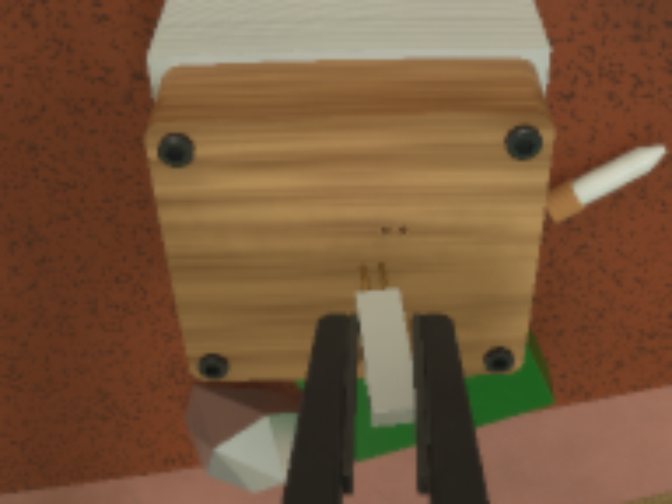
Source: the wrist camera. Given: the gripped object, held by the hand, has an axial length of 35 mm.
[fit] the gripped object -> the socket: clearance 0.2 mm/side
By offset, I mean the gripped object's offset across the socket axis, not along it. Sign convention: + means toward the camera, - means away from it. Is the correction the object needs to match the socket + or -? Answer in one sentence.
The correction is +.
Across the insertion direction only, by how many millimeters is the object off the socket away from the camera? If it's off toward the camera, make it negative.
+6.9 mm
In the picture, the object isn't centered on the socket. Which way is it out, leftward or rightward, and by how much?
Leftward, 4.6 mm
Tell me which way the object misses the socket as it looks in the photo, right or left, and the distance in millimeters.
Left, 4.6 millimeters
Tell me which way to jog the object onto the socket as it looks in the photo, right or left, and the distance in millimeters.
Right, 4.6 millimeters
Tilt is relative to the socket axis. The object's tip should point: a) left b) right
b
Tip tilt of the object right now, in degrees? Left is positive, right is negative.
+5°
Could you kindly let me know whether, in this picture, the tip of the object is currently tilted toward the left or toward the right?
The tip is tilted toward the left.
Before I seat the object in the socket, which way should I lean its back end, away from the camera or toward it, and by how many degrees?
Toward the camera, by 6 degrees.
